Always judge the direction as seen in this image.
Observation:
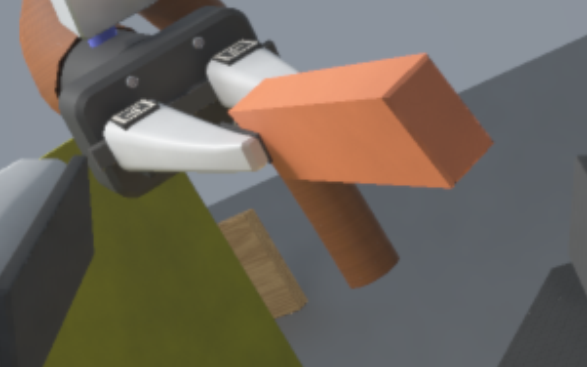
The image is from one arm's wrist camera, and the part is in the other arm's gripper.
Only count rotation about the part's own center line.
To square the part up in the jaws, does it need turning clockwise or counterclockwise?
clockwise

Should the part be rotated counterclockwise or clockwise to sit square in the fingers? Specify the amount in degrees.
clockwise, 11°
